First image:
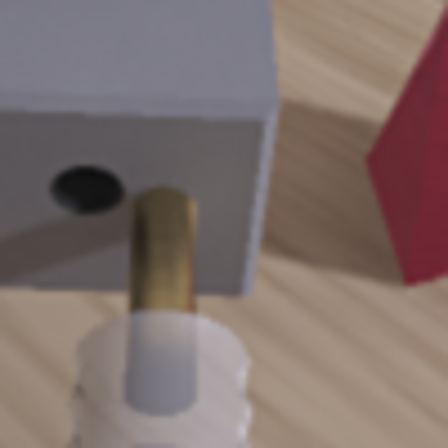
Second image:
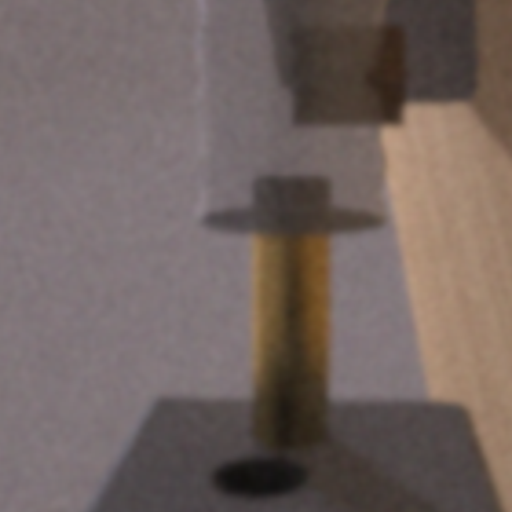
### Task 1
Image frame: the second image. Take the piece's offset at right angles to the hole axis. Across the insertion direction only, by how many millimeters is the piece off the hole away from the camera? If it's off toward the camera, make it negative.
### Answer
+7 mm
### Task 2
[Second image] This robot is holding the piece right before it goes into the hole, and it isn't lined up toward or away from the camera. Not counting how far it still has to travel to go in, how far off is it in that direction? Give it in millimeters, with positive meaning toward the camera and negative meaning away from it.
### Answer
-7 mm
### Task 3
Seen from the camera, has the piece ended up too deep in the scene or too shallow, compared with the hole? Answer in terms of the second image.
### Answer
Too deep
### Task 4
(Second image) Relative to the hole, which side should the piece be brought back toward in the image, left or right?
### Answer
Left
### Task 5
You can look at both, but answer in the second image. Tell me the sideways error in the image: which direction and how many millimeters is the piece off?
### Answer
Right, 2 mm
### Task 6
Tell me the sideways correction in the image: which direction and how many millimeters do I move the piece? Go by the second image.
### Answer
Left, 2 mm
